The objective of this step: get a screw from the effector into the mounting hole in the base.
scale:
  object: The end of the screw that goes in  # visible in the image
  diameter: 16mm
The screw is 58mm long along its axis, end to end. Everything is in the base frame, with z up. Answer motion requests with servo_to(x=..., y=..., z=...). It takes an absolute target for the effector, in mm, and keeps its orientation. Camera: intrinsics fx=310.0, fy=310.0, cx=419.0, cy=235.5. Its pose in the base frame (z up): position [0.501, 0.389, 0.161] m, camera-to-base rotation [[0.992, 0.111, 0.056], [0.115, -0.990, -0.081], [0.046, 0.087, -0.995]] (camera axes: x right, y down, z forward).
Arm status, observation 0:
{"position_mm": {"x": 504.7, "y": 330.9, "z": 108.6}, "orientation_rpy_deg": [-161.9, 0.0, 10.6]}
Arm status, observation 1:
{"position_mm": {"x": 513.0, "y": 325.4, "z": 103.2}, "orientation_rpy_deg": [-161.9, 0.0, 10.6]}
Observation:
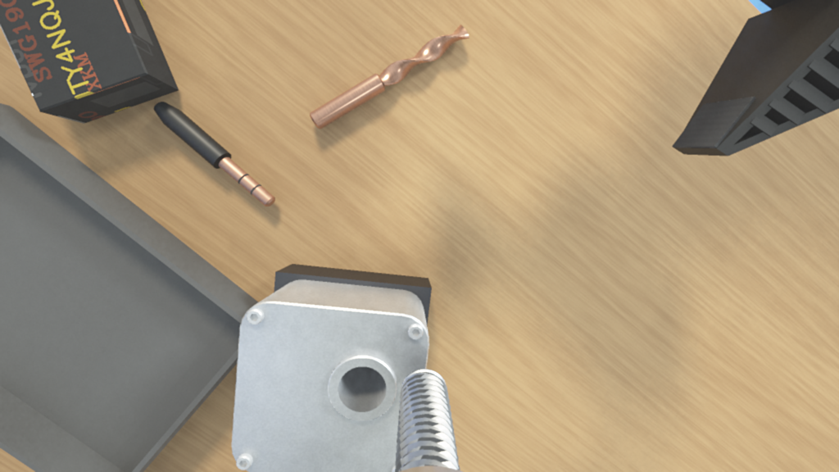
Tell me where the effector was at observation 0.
{"x": 504.7, "y": 330.9, "z": 108.6}

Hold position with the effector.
servo_to(x=513.0, y=325.4, z=103.2)
